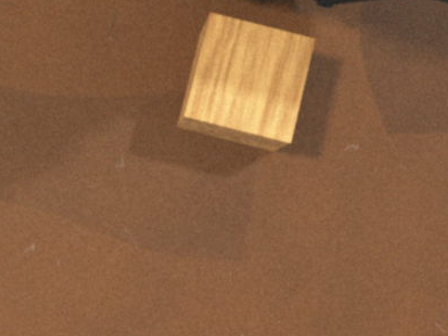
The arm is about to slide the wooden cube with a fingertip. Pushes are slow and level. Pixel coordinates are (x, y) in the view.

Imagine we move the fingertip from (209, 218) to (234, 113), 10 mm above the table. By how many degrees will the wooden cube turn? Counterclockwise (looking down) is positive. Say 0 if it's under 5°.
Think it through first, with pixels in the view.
In the view, it goes mostly up.
The center of mass is at (243, 84). Projected to the push's height, it's at (240, 87).
The push's line passes through the center of mass.
Pushing up, through the center of mass, slides it with almost no turn.
Answer: 0
